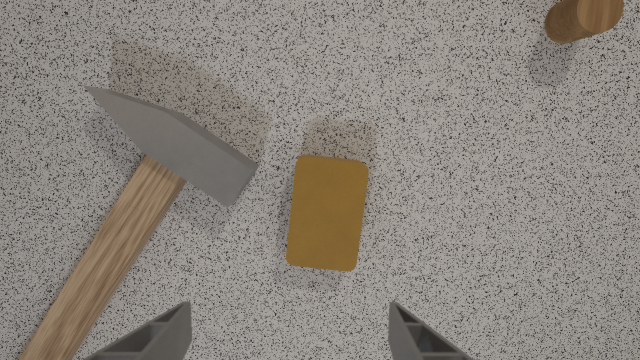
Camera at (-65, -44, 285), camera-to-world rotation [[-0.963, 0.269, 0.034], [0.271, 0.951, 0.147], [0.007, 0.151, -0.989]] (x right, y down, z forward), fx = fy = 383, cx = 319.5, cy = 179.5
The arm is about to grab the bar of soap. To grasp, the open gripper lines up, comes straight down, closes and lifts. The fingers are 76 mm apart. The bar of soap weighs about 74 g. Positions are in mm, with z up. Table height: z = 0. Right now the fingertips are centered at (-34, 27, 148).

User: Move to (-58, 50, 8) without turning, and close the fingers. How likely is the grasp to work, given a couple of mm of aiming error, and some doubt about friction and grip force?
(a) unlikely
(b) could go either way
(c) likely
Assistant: a

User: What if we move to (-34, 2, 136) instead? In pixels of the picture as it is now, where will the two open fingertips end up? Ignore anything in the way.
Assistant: (181, 252) and (368, 253)

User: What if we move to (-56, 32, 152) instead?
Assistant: (246, 324) and (450, 325)
